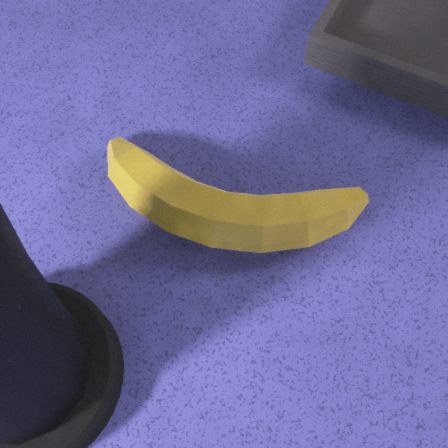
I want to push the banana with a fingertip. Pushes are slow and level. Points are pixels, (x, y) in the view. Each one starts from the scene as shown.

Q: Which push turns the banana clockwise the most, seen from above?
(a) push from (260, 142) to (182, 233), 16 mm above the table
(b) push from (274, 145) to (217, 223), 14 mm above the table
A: (b)

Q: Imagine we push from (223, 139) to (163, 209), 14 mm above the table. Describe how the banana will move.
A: It slides, and turns counterclockwise by about 30° (seen from above).
